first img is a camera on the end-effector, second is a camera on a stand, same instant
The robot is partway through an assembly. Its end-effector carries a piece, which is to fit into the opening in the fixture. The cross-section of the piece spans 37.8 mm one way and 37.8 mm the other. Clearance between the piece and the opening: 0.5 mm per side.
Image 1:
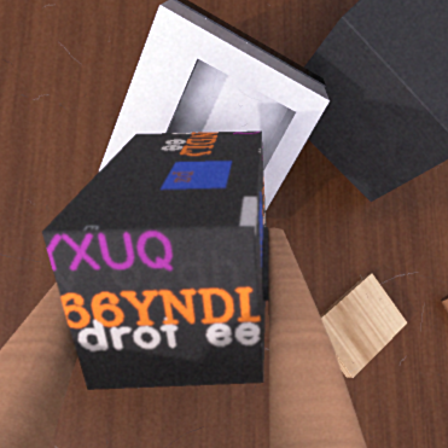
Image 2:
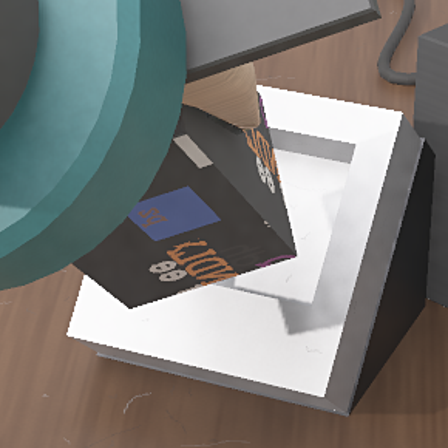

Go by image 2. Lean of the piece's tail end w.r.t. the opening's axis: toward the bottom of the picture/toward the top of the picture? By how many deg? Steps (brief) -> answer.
Tip at x=196, y=202
10 mm back along its center line: x=180, y=186
If it were straight, that would be at x=181, y=189
The difference has a component of 3.3 px toward the top of the picture
At about 4.64 px/mm, that's 3.3 / 4.64 = 0.7 mm
Its tail end leans asin(0.7 / 10) = 4° that way, so its tip points toward the bottom of the picture
Final answer: up, 4°

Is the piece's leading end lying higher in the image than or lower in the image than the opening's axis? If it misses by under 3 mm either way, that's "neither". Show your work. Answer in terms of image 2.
Tip at x=196, y=202, opening at x=254, y=208
Gap along the axis ≈ 34.0 mm
Pushed straight in, it lands at x=243, y=243
Its miss has a component of 34.6 px toward the bottom of the picture
Scale that way ≈ 4.22 px/mm
Offset = 34.6 / 4.22 = 8.2 mm
Final answer: lower

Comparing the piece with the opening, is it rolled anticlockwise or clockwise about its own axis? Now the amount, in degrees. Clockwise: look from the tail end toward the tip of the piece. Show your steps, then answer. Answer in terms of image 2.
Across its tip, its midline runs from x=114, y=229 to x=279, y=175
Matched to the opening, that would run from x=117, y=186 to x=277, y=219
So it's rolled about 30° anticlockwise
Final answer: anticlockwise, 30°

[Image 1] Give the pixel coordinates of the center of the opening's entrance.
x=225, y=133

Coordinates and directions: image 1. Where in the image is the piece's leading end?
x=205, y=190

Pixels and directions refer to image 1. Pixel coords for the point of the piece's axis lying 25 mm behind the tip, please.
x=194, y=223

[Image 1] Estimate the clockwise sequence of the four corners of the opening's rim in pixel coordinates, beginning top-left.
x=197, y=58, x=296, y=112, x=249, y=197, x=156, y=153

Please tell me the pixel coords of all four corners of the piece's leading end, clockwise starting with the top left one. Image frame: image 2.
x=99, y=151, x=262, y=96, x=298, y=257, x=130, y=310

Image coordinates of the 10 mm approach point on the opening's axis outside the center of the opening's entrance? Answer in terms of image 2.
x=241, y=196

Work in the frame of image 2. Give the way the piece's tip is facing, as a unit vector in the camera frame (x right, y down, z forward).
[0.29, 0.27, 0.92]

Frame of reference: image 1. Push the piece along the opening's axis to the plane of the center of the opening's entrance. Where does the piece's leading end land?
x=215, y=152

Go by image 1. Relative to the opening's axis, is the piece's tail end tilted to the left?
yes

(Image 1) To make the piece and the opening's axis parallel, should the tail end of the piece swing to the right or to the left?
right
